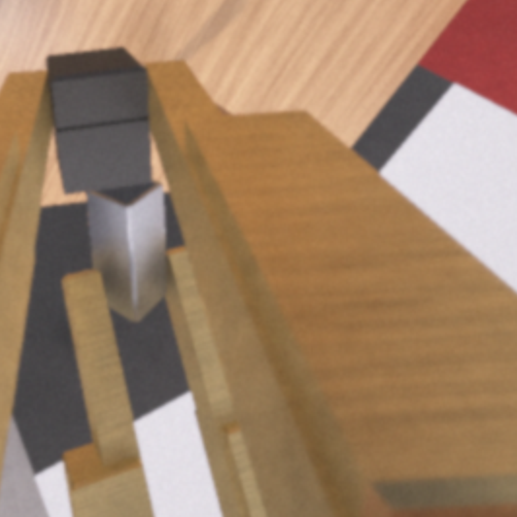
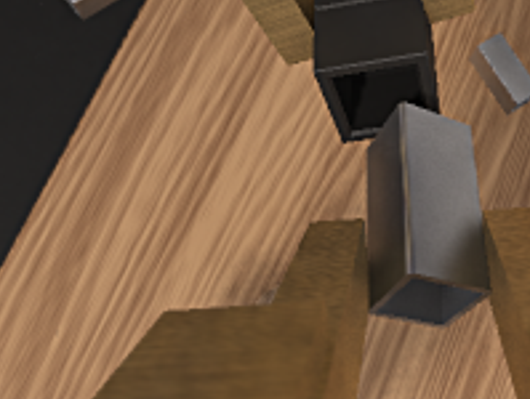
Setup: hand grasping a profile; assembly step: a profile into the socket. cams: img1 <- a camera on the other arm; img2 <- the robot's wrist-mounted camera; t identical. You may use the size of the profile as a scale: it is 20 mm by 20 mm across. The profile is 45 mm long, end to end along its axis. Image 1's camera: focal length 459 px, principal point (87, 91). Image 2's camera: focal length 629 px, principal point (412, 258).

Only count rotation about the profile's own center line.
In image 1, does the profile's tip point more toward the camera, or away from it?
toward
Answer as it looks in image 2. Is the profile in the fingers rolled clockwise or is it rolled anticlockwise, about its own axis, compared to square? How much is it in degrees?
clockwise, 32°
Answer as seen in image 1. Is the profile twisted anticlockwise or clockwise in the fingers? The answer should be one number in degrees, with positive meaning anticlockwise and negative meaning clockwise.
32
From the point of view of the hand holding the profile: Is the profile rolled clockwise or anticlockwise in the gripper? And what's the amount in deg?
clockwise, 32°
